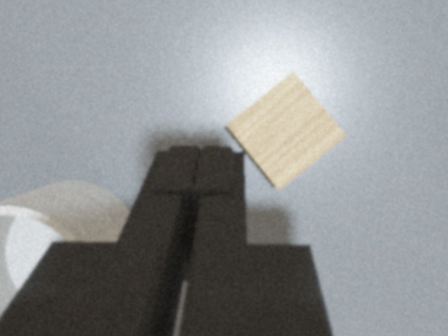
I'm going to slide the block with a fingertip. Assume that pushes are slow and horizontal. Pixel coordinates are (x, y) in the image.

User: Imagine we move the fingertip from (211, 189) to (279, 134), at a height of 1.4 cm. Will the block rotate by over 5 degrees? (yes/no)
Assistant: no
